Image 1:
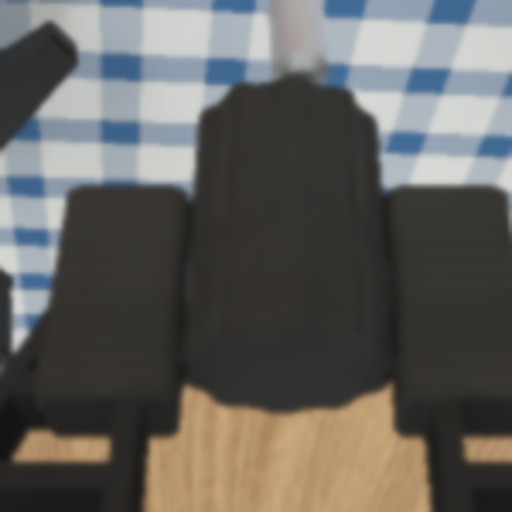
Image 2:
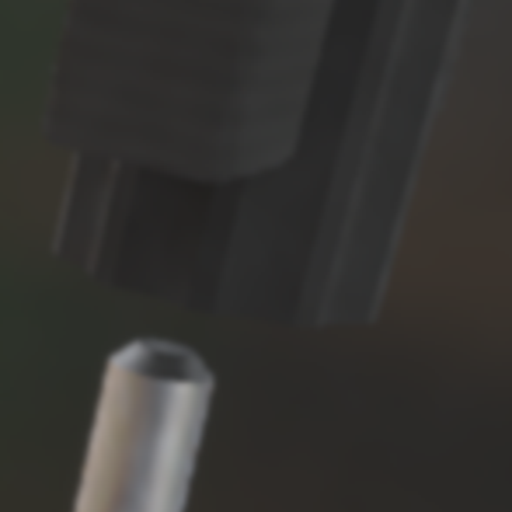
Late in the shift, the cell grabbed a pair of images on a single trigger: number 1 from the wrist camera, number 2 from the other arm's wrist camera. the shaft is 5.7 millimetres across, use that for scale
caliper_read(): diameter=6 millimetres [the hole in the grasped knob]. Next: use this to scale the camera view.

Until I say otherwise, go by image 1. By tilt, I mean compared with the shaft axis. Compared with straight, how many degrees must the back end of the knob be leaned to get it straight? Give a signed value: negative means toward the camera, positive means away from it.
-2°
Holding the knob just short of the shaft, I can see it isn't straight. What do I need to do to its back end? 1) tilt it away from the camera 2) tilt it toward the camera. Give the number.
2
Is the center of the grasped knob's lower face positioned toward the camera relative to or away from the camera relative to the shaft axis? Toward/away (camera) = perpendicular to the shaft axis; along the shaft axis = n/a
away
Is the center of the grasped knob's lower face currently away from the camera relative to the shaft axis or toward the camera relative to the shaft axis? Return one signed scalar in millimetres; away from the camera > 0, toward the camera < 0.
2
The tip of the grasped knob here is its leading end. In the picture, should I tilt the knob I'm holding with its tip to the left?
Yes
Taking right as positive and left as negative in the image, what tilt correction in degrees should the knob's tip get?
-3°
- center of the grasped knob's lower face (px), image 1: (287, 133)
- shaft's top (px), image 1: (301, 80)
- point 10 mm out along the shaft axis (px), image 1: (308, 164)
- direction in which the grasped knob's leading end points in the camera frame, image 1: [0.00, -0.75, 0.66]
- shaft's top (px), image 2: (166, 347)
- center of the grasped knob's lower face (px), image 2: (214, 277)
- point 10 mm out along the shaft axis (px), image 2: (208, 169)
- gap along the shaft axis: 5 mm
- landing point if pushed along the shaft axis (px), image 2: (194, 361)
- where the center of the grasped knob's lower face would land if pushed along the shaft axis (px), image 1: (284, 96)
